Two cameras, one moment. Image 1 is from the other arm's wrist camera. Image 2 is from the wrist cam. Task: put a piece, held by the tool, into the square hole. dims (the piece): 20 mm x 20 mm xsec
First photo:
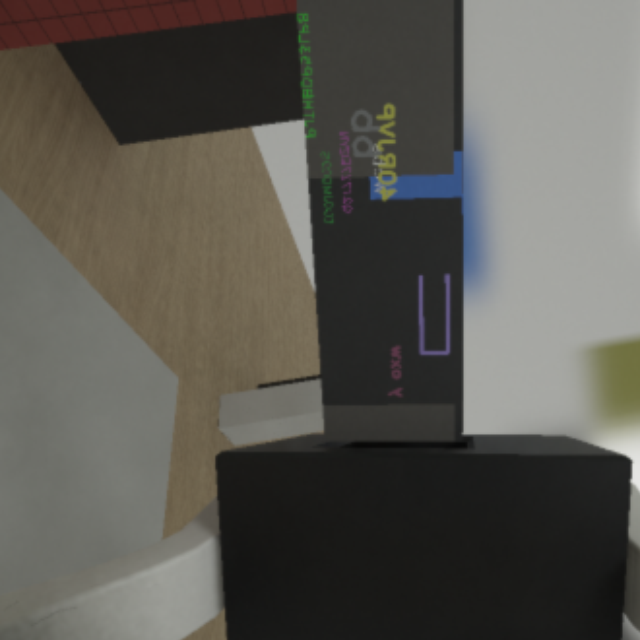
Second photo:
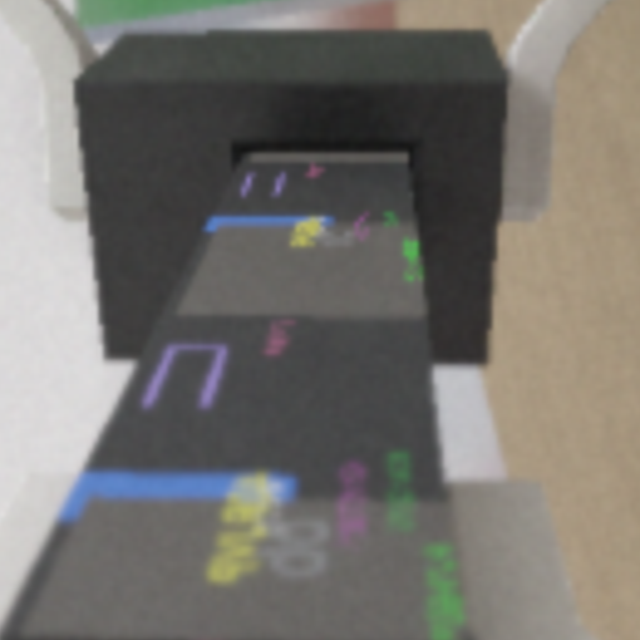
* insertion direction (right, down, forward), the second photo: [0.07, -0.50, 0.87]
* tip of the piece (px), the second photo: (326, 232)
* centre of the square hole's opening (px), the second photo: (327, 232)
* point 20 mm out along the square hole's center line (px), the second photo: (318, 292)
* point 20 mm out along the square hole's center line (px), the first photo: (402, 318)
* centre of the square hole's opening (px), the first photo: (403, 441)
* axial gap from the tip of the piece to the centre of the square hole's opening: 1.6 mm
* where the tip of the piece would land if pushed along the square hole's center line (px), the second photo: (327, 228)
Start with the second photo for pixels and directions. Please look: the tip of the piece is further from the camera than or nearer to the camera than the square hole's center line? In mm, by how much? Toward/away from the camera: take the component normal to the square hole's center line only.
nearer, 0.6 mm
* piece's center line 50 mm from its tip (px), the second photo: (303, 381)
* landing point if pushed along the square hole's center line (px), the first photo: (402, 441)
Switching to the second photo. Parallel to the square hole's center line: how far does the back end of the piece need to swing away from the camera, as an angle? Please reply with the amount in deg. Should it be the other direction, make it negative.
5
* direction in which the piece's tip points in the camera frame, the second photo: [0.06, -0.43, 0.90]
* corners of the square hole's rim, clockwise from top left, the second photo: (239, 149), (414, 149), (409, 311), (246, 309)
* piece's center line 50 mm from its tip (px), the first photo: (393, 84)
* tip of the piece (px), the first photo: (402, 431)
